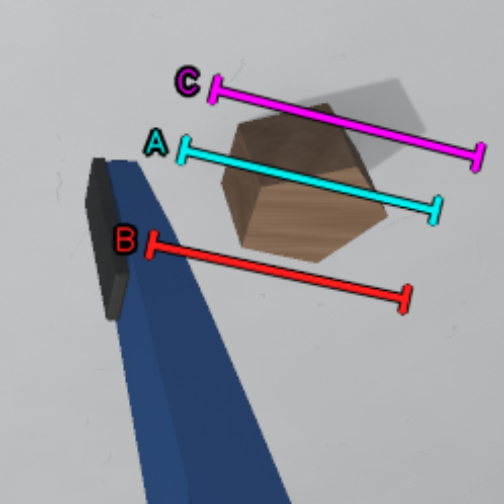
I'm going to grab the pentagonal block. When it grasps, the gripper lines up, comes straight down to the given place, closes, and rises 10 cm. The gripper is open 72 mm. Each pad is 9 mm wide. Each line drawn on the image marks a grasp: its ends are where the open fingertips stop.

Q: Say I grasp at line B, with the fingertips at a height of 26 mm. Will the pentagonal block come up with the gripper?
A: No
